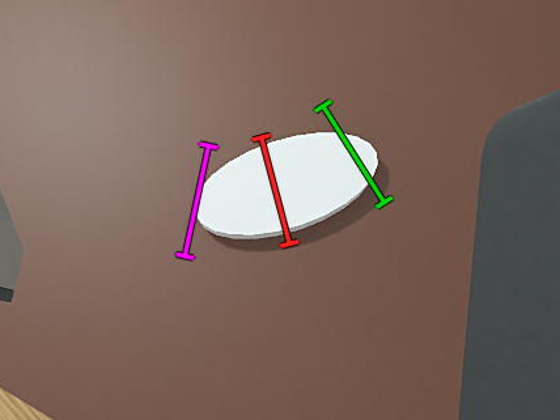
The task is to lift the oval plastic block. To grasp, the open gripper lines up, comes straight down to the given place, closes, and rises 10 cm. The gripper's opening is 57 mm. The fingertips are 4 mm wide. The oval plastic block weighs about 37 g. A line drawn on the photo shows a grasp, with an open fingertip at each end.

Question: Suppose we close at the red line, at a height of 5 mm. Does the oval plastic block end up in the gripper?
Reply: Yes
